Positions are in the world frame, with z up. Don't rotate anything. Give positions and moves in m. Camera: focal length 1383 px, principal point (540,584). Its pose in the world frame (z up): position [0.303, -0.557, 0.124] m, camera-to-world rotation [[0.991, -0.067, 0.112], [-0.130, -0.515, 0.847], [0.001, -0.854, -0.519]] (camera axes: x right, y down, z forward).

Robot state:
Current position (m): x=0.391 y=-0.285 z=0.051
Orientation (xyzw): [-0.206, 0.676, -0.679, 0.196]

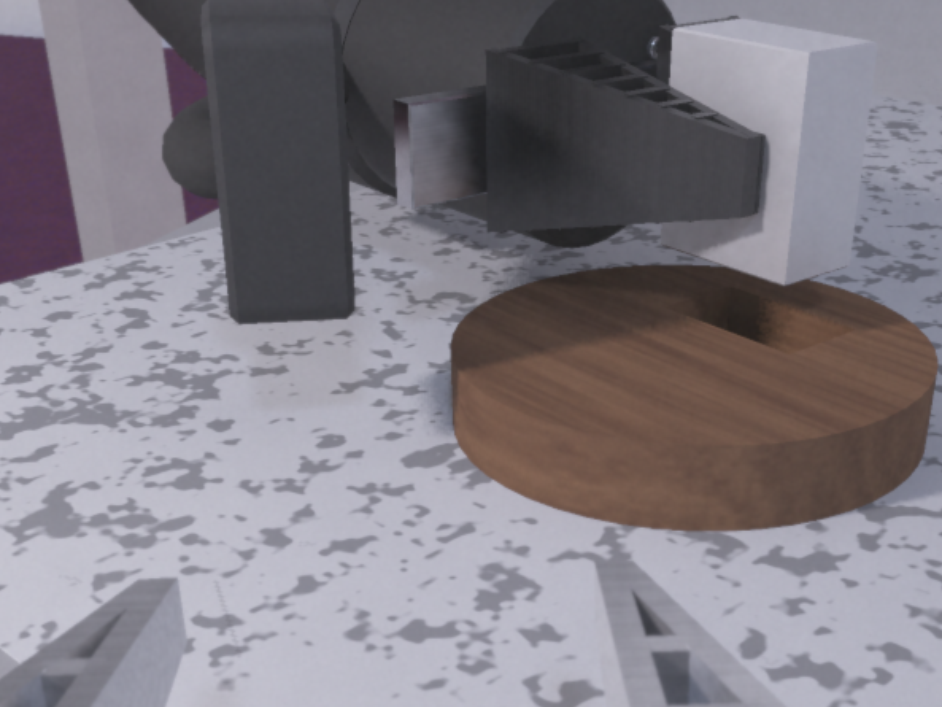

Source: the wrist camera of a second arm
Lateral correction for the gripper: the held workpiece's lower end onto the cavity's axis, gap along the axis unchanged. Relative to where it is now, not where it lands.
x=0.002 y=-0.002 z=0.000
